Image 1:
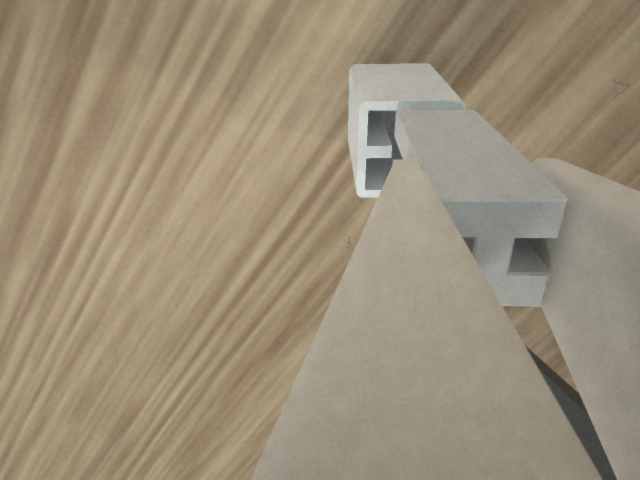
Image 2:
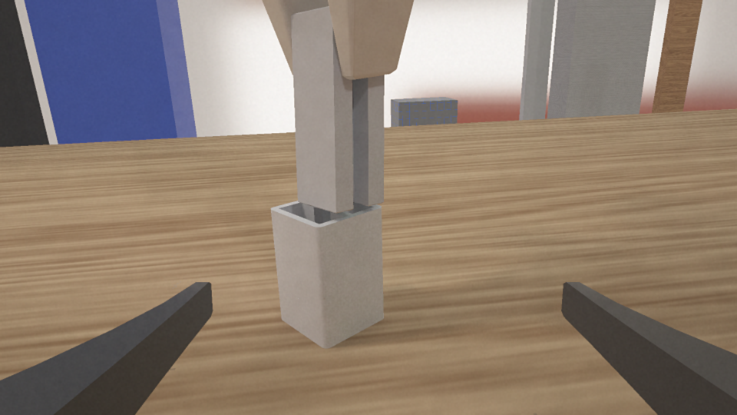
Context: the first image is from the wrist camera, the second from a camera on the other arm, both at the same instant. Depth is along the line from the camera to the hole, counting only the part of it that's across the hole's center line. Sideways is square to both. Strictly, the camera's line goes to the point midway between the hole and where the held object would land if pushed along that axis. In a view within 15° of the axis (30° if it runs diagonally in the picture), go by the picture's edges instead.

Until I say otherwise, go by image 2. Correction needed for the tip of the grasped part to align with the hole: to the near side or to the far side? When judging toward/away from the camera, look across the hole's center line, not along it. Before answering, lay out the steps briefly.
Image 2: leading end at (340, 203), hole at (325, 207)
Image 1: leading end at (431, 147), hole at (408, 151)
Let g be the gap along the axis, d the offset away from image 2's camera, and s the offset to the right in image 2
s ≈ 4.0 mm
In image 2 it looks 1.0 mm out along the axis: 0.95 g + 0.31 d - 0.01 s = 1.0
In image 1 it looks 1.2 mm out along the axis: 0.41 g - 0.82 d - 0.4 s = 1.2
Solving: g = 1.9 mm, d = -2.5 mm
Final answer: far side
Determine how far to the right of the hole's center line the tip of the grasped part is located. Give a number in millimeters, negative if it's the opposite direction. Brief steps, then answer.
Leading end at (340, 203), hole at (325, 207)
Gap along the axis ≈ 1.9 mm
Pushed straight in, it lands at (340, 209)
Its miss has a component of 14.9 px right
Scale that way ≈ 3.7 px/mm
Offset = 14.9 / 3.7 = 4.0 mm
Final answer: 4.0
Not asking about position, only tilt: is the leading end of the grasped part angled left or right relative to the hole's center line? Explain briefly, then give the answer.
Leading end at (340, 203)
30 mm back along its center line: (338, 87)
If it were straight, that would be at (335, 87)
The difference has a component of 4.0 px right
At about 4.01 px/mm, that's 4.0 / 4.01 = 1.0 mm
Its tail end leans asin(1.0 / 30) = 2° that way, so its leading end points left
Final answer: left
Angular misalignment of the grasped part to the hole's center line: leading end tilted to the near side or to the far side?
near side
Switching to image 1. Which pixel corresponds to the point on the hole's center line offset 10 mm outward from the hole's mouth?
(416, 170)
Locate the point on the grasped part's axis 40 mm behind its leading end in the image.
(478, 231)
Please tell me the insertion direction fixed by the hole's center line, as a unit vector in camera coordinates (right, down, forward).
[-0.01, -0.53, 0.85]
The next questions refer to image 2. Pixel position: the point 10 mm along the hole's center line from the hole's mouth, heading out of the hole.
(323, 171)
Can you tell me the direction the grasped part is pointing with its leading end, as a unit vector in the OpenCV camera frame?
[0.00, 0.97, 0.24]
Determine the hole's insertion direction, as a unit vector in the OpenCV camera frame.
[0.03, 0.95, 0.31]
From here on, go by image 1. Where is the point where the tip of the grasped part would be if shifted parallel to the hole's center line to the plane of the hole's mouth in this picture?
(429, 144)
